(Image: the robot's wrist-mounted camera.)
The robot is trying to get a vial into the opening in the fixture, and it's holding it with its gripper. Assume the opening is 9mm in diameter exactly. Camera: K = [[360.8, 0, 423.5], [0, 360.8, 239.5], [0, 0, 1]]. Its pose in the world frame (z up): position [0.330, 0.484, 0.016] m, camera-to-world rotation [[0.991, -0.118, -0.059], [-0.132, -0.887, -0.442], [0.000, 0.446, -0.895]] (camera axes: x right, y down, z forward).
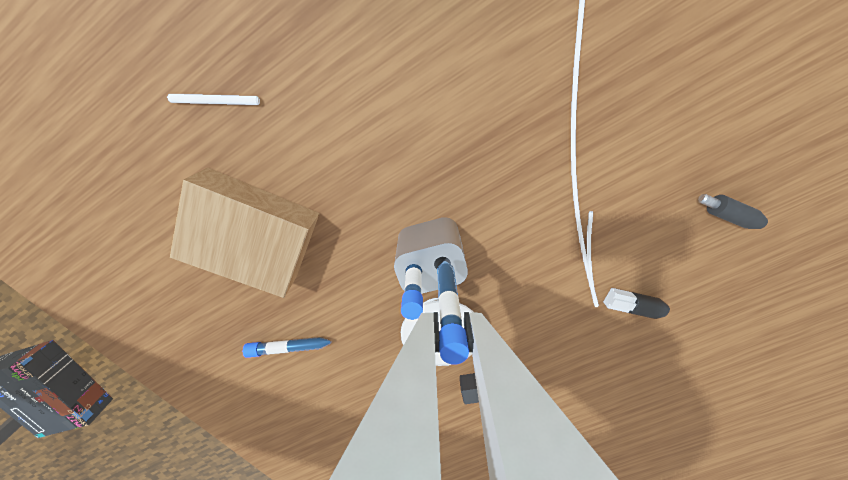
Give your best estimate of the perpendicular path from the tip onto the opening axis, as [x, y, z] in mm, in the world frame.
[-1.5, -7.3, 0.0]
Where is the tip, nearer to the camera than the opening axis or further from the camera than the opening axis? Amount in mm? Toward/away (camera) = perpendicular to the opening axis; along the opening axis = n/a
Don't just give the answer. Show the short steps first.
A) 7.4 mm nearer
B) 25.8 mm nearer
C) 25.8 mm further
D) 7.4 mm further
Tip at [444, 263], opening at [442, 264]
Gap along the axis ≈ 11.6 mm
Pushed straight in, it lands at [443, 251]
Its miss has a component of 12.3 px nearer to the camera
Scale that way ≈ 1.67 px/mm
Offset = 12.3 / 1.67 = 7.4 mm
Answer: A
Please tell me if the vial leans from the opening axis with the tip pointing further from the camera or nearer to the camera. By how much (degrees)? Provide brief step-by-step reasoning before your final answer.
If it were straight, the vial would be seen about 30° from end-on
It's seen about 30° from end-on
Its tail end leans 30 - 30 = 0°
Answer: 0°
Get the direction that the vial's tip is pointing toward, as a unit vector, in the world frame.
[0.00, 0.00, -1.00]
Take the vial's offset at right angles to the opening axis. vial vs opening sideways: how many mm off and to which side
1.3 mm, right
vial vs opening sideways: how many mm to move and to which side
1.3 mm, left
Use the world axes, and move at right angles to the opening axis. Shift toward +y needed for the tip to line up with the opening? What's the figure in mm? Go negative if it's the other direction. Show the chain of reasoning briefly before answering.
Move to the right ≈ -1.3 mm, along [1.00, -0.02, 0.00]
Move further from the camera ≈ 7.4 mm, along [-0.02, -1.00, 0.00]
y: -1.3 × -0.02 + 7.4 × -1.0 = -7.4 mm
Answer: -7.4
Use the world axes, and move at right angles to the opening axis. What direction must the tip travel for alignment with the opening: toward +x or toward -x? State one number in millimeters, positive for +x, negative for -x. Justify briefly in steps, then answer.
Move to the right ≈ -1.3 mm, along [1.00, -0.02, 0.00]
Move further from the camera ≈ 7.4 mm, along [-0.02, -1.00, 0.00]
x: -1.3 × 1.0 + 7.4 × -0.02 = -1.4 mm
Answer: -1.4
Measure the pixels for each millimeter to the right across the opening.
1.9
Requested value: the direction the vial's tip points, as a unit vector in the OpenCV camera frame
[0.00, -0.45, 0.90]
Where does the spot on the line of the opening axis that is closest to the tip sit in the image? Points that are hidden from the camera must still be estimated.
[443, 275]
